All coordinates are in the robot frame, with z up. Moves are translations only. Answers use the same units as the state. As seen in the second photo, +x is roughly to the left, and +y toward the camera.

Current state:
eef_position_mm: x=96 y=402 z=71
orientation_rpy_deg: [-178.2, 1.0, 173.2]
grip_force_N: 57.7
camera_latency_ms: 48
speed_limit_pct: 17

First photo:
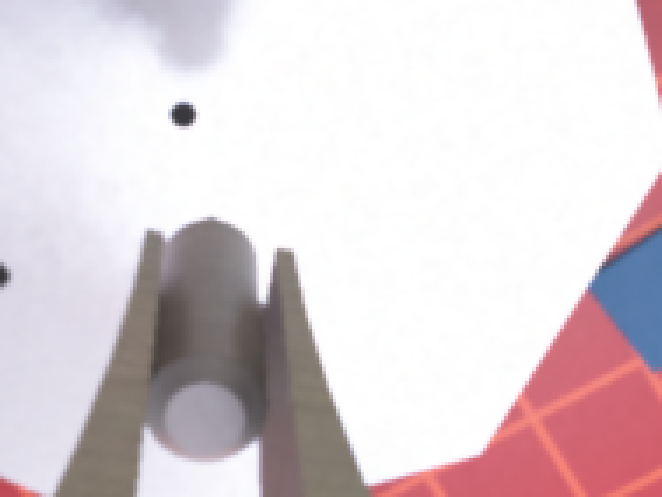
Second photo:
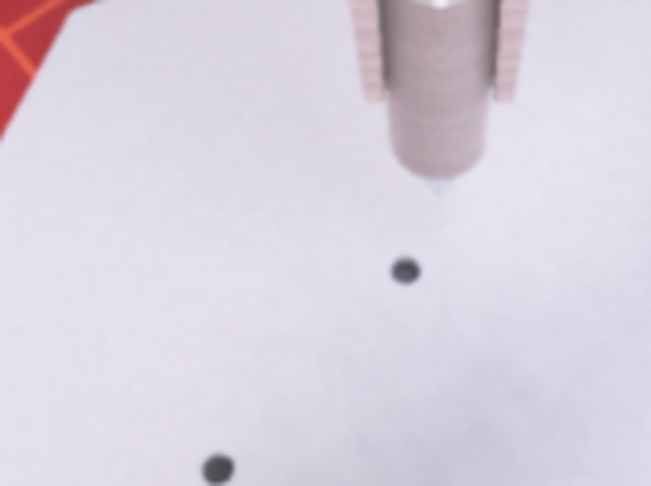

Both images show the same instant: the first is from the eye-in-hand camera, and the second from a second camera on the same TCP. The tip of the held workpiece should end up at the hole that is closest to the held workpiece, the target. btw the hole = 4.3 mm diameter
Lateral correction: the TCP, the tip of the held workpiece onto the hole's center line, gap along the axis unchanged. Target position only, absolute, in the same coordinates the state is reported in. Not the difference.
x=101 y=397 z=71
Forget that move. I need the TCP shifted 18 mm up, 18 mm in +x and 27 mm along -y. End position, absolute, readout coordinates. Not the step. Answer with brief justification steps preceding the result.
Now at x=96 y=402 z=71
Move by x=18 y=-27 z=18
x: 96 + 18 = 114
y: 402 - 27 = 375
z: 71 + 18 = 89
Answer: x=114 y=375 z=89
